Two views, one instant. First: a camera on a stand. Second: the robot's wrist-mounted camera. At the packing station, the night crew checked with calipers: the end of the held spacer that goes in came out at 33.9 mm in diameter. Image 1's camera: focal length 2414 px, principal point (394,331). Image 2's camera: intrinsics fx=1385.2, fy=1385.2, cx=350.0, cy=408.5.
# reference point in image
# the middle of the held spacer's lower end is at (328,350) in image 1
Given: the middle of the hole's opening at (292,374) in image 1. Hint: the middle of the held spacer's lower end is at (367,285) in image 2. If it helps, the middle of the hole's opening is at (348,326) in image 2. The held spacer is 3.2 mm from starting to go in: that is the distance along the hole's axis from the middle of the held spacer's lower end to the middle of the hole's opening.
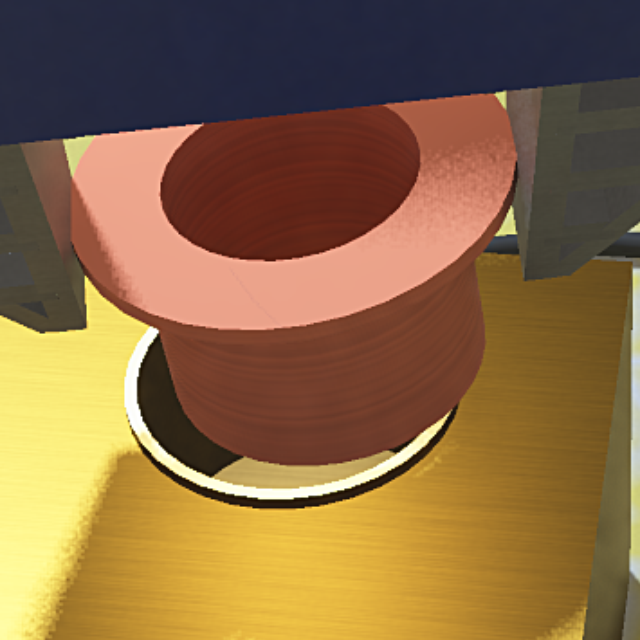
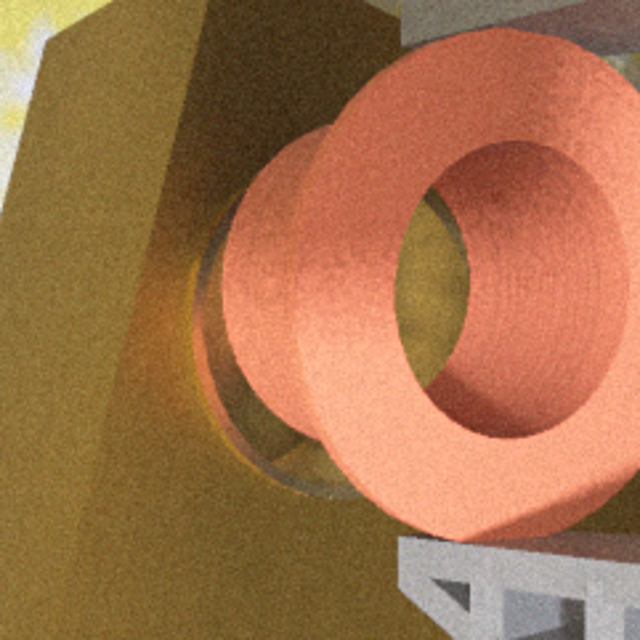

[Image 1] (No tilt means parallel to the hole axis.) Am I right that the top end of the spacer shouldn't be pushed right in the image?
No
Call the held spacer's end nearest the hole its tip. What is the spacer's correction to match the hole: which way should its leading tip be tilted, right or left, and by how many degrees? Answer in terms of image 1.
Left, 4.5 degrees
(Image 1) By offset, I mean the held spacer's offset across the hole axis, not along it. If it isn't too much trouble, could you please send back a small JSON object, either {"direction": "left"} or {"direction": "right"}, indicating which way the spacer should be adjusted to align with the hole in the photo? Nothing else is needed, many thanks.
{"direction": "left"}
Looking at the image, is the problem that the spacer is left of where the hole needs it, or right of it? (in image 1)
It's right of it.
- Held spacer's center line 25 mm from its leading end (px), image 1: (289,172)
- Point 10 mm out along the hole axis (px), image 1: (284,306)
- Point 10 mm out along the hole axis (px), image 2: (401,323)
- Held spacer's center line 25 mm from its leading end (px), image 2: (518,291)
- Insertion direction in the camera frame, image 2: [-0.53, -0.02, 0.85]
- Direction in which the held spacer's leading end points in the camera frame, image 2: [-0.53, -0.10, 0.85]
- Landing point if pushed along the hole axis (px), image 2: (351,287)
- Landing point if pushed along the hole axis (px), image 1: (331,372)
